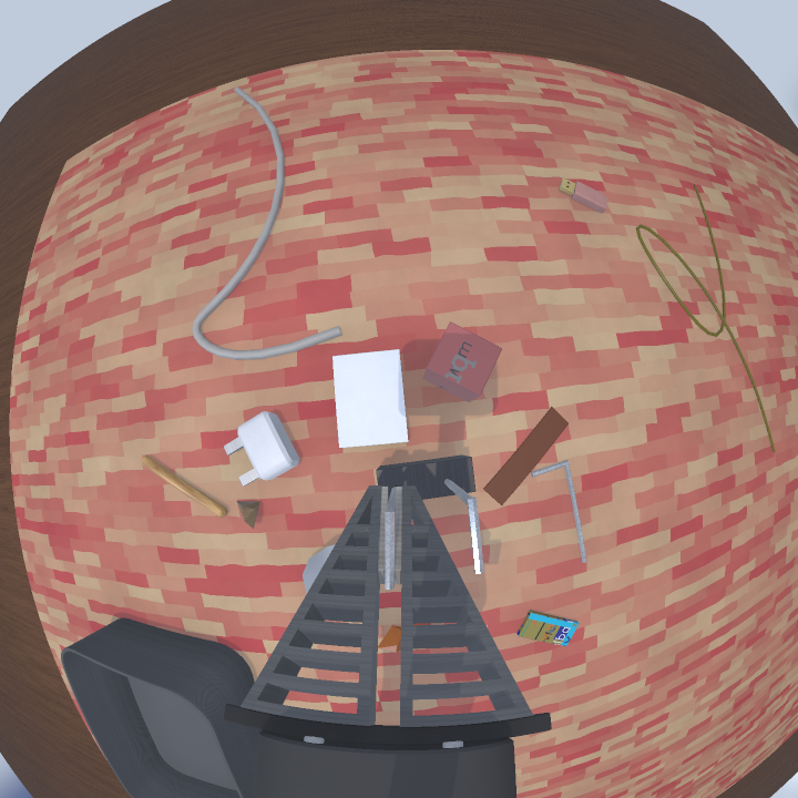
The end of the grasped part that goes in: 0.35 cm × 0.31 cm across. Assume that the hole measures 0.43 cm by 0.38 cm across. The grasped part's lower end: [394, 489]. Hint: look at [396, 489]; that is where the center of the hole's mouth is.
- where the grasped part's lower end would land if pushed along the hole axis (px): [394, 489]
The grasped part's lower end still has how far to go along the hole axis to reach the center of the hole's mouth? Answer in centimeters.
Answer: Hard to tell when looking along the axis: probably 0.00 to 1.70 cm. A look from the side would settle it.
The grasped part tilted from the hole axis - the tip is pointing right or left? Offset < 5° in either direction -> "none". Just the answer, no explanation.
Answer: none
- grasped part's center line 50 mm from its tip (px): [391, 505]
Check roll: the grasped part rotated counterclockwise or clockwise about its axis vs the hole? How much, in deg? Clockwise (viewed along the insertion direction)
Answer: Unclear from this view: somewhere between 21° clockwise and 19° counterclockwise. I'd look again from closer, or from another side.
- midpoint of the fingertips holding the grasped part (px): [392, 495]
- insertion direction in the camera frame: [0.01, 0.12, 0.99]
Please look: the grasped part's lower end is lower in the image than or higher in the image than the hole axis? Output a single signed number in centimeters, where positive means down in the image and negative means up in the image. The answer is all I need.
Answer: 0.04
